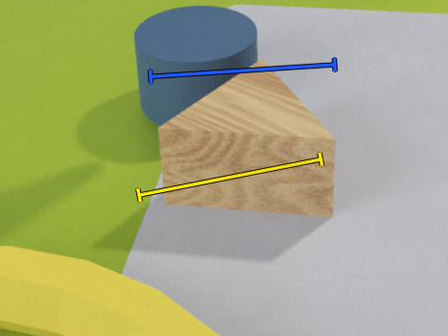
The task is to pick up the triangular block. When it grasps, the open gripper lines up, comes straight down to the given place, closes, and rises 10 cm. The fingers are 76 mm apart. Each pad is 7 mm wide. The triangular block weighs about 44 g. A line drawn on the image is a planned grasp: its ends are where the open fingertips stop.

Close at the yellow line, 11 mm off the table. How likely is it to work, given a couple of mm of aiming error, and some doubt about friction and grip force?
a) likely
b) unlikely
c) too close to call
a
